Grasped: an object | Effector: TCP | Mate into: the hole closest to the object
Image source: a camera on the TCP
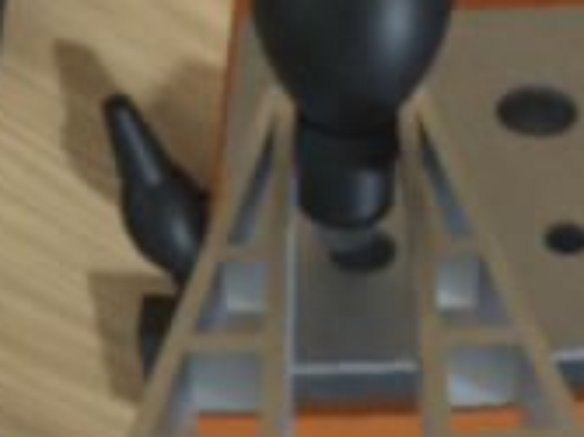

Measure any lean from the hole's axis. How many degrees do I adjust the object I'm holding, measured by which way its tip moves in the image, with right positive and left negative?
3°
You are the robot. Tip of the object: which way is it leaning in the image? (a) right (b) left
b
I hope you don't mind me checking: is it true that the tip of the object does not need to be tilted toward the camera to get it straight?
Yes
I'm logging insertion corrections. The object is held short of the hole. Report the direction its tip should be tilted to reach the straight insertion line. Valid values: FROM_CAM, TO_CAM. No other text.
FROM_CAM
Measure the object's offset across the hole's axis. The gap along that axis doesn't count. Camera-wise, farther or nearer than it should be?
Farther
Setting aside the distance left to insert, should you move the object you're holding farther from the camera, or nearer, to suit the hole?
Nearer
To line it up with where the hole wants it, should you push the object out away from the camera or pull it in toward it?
Pull in
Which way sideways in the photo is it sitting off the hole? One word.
left
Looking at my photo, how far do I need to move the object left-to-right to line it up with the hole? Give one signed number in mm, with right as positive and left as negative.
+2.2 mm
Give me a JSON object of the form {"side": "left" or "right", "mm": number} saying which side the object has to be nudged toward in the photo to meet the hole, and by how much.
{"side": "right", "mm": 2.2}
